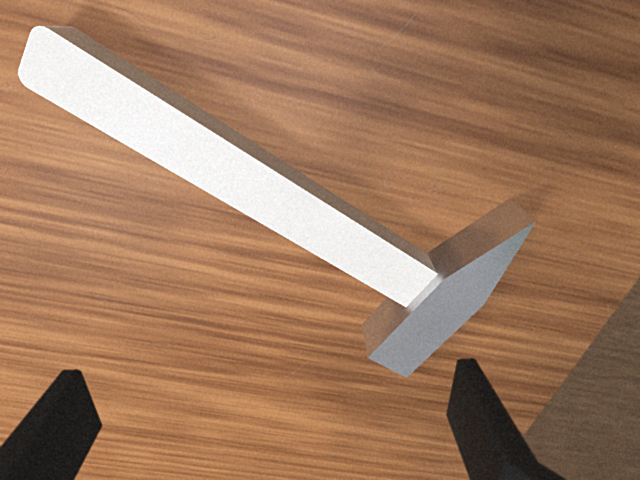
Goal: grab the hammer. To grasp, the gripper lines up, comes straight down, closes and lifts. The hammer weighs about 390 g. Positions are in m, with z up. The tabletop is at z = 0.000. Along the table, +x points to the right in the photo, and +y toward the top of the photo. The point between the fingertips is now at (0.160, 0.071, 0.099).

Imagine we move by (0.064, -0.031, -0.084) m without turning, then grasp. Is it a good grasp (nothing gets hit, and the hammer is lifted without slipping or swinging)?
Yes

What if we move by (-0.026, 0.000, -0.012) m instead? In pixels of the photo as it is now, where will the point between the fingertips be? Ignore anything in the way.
(179, 360)

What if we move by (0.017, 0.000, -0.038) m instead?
(335, 299)

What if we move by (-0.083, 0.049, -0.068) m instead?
(26, 129)

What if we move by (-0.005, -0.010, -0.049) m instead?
(272, 304)

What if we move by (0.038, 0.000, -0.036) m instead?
(400, 301)

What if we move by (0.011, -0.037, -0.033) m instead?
(317, 393)

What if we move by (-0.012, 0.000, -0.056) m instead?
(252, 271)
